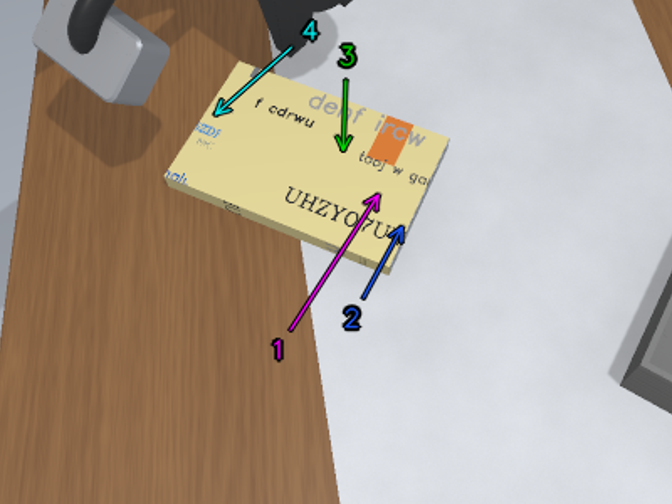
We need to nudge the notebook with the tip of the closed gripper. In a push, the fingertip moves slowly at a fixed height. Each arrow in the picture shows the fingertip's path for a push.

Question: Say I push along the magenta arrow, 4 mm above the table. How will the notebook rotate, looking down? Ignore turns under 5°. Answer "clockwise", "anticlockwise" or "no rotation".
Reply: anticlockwise
